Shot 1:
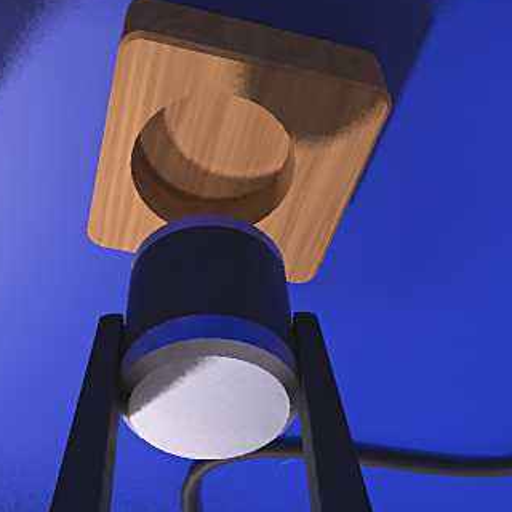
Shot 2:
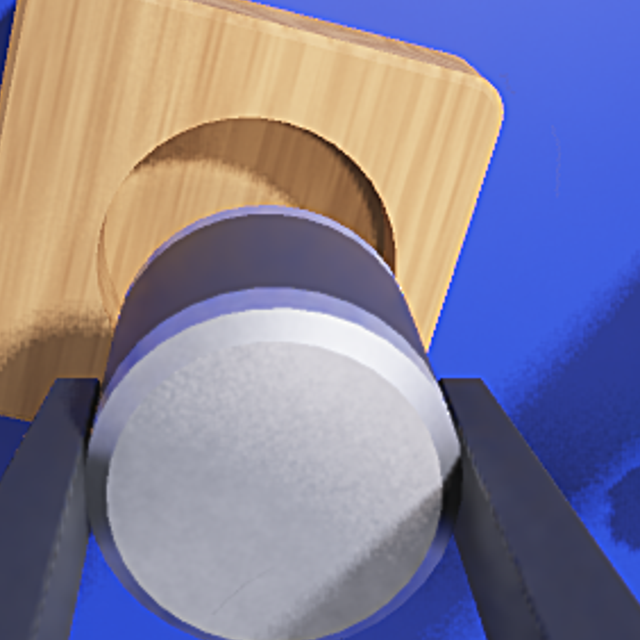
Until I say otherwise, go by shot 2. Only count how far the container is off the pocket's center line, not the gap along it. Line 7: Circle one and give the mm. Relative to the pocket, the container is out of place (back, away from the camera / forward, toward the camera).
Forward, toward the camera, 1.9 mm
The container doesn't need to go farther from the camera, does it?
Yes, it does.
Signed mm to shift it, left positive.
1.3 mm
